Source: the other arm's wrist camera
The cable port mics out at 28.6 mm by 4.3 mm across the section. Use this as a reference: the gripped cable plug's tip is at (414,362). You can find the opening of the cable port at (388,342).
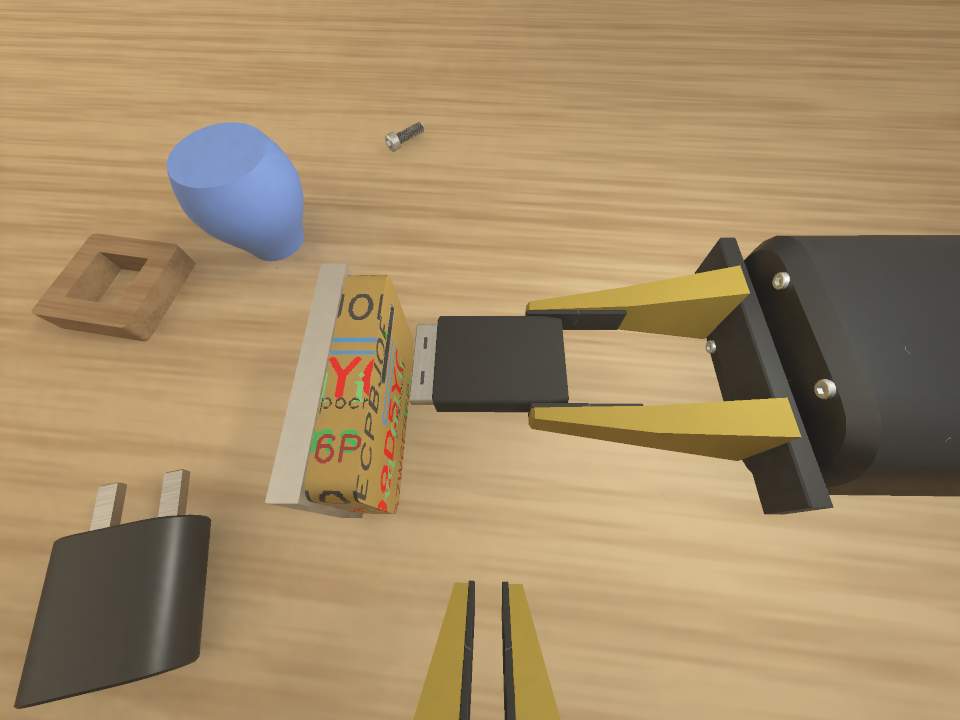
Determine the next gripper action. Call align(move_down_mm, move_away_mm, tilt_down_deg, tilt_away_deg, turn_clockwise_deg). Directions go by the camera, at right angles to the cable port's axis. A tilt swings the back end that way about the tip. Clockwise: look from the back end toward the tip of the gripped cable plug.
align(-6.7, 0.8, 0, 0, -1)
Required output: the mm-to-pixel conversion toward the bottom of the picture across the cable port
3.1
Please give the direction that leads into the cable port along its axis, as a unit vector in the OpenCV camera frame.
[-1.00, 0.00, 0.03]
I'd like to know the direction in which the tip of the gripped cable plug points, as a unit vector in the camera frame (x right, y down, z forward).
[-1.00, 0.00, 0.03]
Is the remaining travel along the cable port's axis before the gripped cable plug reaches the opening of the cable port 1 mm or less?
no
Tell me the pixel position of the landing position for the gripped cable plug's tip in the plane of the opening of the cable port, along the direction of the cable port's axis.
(387,362)
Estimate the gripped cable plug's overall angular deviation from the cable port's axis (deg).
0
